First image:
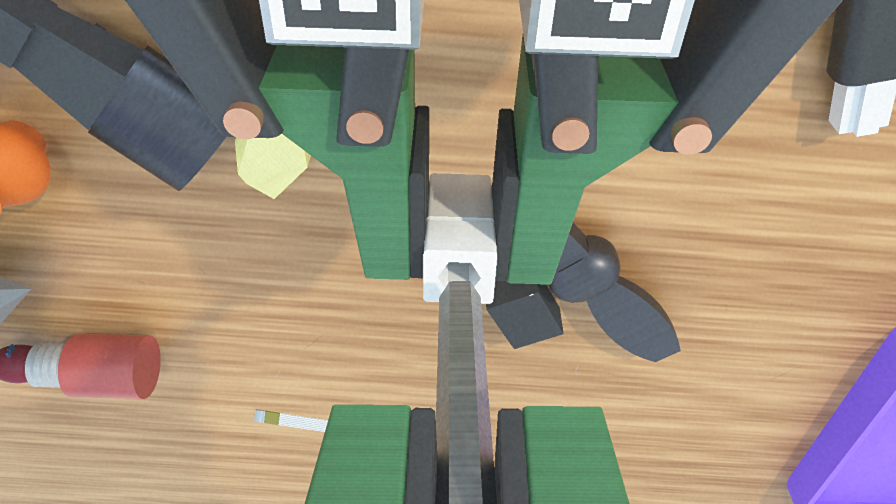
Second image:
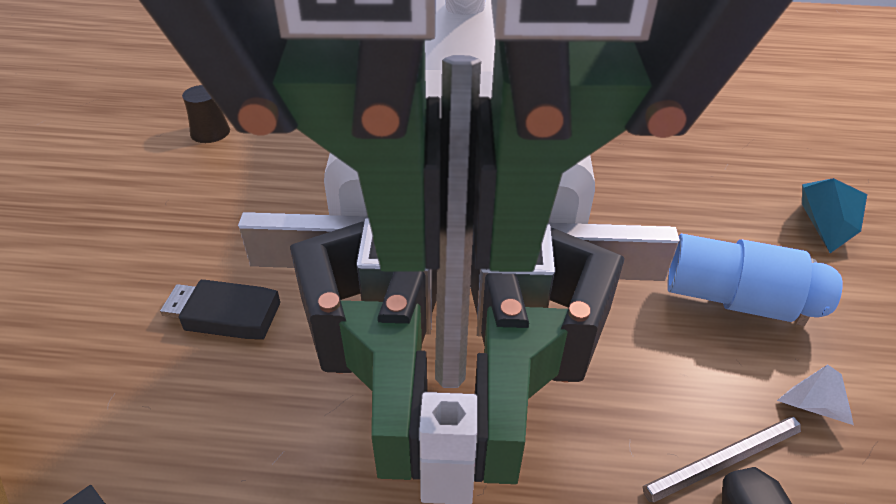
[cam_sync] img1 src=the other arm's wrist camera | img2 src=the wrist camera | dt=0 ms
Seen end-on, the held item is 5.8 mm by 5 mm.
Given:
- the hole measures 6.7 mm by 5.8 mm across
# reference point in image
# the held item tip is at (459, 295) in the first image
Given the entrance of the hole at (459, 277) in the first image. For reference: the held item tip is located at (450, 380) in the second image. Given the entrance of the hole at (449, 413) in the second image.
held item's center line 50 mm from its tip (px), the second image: (459, 123)
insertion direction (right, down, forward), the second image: [-0.01, 0.80, 0.60]
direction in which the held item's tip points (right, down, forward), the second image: [-0.03, 0.88, 0.47]
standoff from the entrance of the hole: 6.8 mm

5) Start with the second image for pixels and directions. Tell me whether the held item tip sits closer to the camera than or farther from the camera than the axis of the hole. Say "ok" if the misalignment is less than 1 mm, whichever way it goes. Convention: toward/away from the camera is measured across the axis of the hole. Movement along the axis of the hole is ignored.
farther

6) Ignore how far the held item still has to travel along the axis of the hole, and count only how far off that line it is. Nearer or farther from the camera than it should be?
farther
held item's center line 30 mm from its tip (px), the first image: (463, 446)
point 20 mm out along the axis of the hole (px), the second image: (450, 338)

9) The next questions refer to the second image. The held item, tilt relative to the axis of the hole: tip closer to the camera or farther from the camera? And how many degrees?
closer, 9 deg

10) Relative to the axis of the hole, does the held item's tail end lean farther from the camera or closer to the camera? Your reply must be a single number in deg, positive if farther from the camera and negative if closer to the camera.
9
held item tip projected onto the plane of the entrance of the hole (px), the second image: (449, 404)
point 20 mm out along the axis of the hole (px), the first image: (459, 375)
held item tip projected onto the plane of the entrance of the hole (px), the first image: (459, 266)
